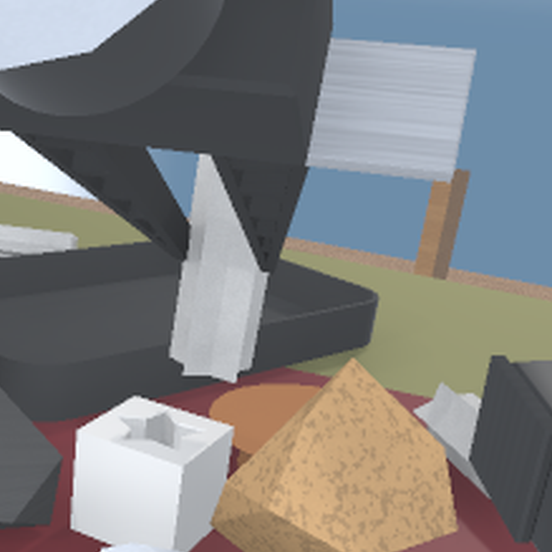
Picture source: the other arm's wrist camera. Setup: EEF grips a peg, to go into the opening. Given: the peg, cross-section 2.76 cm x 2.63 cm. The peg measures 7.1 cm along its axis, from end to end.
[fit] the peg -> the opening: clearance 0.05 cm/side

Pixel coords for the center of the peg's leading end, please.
(209, 366)
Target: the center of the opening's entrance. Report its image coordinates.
(157, 428)
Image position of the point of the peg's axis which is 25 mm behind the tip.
(221, 295)
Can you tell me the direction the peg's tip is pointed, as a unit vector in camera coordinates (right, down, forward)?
[-0.12, 0.92, 0.37]
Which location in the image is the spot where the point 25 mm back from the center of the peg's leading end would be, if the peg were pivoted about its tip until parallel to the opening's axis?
(218, 294)
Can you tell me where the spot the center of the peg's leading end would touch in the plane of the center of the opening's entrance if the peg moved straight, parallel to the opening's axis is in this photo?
(203, 418)
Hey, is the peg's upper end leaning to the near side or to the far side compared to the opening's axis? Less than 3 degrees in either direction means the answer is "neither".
neither
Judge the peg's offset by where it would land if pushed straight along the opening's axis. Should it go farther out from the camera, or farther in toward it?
Farther in toward the camera, 12 mm.
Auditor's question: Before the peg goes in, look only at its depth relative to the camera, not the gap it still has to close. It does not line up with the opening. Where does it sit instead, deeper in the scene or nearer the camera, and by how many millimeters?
Deeper in the scene, 12 mm
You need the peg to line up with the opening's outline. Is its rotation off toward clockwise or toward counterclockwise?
It's off toward counterclockwise.
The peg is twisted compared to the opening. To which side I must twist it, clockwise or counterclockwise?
Clockwise
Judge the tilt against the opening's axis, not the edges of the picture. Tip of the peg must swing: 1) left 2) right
2
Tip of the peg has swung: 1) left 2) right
1
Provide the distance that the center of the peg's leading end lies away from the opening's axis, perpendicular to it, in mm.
19
